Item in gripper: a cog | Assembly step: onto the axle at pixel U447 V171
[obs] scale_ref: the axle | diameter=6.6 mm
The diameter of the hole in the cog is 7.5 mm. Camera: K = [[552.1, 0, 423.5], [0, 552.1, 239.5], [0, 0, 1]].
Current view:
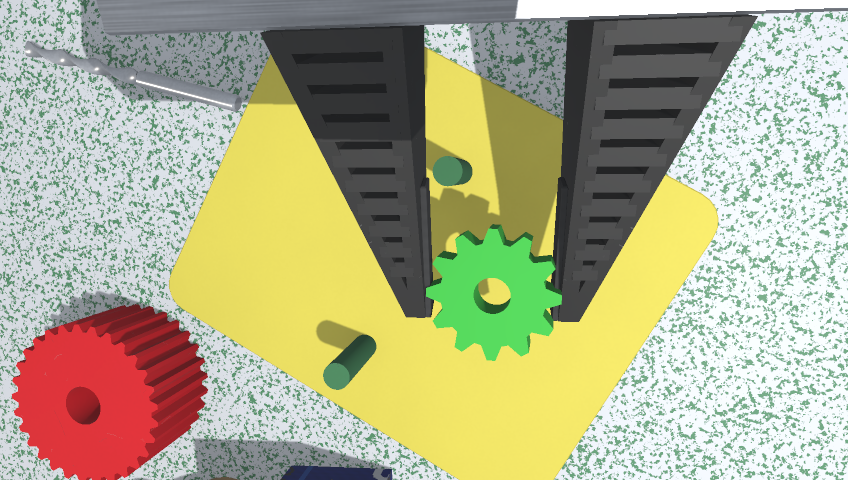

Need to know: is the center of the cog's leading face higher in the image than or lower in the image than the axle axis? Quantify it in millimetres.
Lower, 25 mm
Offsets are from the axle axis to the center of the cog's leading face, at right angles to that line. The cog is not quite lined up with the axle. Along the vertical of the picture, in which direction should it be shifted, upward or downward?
Upward
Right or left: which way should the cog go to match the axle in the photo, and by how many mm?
Left, 11 mm
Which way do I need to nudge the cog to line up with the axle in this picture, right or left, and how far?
Left, 11 mm
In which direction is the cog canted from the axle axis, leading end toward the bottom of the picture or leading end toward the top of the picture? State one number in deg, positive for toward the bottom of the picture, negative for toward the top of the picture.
-2
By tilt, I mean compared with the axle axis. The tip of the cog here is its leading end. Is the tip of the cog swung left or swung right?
It's swung right.
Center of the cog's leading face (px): (495, 287)
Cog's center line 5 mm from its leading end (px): (493, 293)
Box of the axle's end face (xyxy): [432, 156, 462, 186]
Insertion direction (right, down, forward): [0.18, -0.11, 0.98]
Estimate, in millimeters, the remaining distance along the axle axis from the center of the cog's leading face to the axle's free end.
Hard to tell when looking along the axis: about 0 to 7 mm. A look from the side would help.
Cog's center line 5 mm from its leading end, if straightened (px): (494, 292)
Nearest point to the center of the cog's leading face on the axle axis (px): (445, 171)
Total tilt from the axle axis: 4 degrees
